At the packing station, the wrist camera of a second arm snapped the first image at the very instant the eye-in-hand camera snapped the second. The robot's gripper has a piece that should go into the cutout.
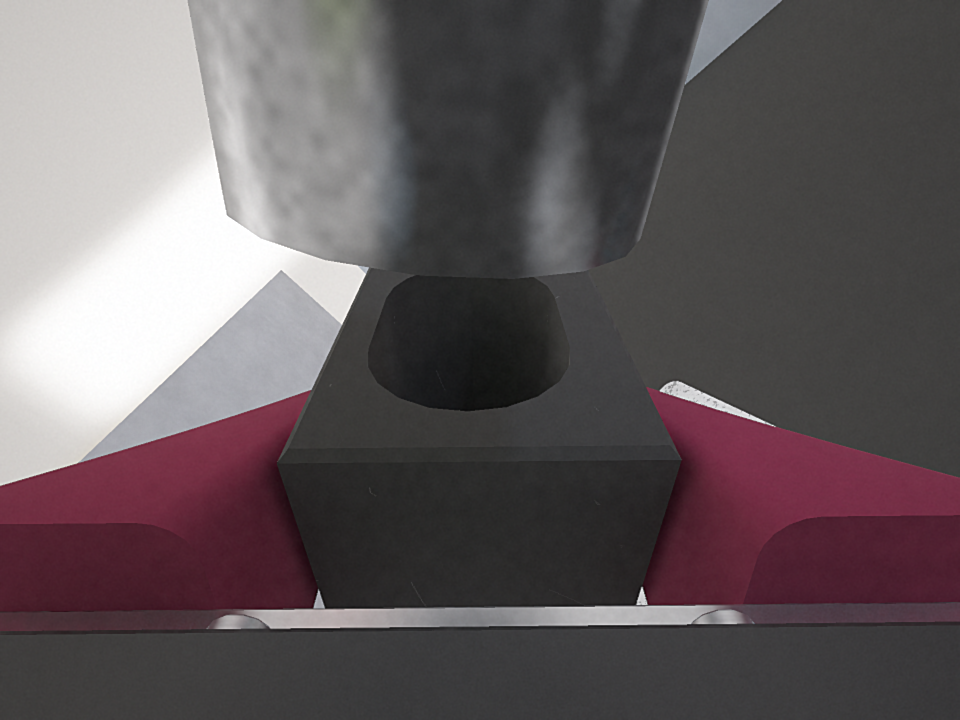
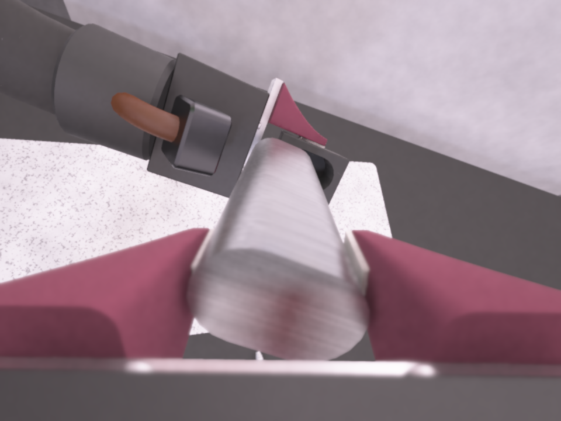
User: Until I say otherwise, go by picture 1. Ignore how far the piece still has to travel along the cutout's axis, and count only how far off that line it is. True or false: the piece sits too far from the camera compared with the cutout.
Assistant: False
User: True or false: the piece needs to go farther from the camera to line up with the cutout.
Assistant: True
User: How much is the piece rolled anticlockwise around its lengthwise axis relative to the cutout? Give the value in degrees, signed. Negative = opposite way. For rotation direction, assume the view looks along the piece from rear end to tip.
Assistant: -1
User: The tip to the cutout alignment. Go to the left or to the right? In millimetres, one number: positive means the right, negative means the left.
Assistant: 1.8
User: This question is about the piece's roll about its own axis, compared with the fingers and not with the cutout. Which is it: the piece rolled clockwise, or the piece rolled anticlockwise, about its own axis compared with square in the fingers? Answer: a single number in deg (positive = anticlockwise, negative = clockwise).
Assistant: -23
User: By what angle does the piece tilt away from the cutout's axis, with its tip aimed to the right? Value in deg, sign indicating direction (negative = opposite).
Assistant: -6
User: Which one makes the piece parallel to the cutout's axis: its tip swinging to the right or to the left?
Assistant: right
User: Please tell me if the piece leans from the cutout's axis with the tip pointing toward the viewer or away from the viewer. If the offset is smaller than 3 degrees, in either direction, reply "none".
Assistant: none
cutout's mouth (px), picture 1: [469, 320]
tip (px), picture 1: [447, 176]
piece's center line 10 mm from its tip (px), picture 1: [457, 22]
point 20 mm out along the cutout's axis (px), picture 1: [467, 175]
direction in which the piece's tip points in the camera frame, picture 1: [-0.10, 0.84, 0.53]
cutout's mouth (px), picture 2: [307, 170]
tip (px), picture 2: [281, 163]
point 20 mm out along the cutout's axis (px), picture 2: [310, 175]
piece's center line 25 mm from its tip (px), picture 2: [281, 174]
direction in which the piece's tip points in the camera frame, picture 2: [0.01, -0.40, 0.92]
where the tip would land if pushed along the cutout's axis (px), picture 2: [280, 158]
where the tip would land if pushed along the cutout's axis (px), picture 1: [457, 416]
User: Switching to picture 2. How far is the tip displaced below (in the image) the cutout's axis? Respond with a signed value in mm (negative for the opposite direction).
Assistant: -9.1
